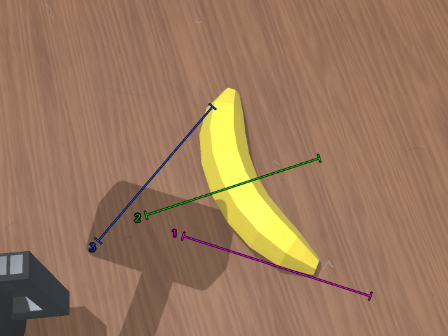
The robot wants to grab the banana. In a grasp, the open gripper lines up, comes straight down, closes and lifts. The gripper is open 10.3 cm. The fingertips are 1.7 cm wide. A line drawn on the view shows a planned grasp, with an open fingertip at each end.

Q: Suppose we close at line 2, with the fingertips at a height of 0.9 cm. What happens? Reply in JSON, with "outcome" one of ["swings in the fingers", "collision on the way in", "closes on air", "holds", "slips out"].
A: {"outcome": "holds"}
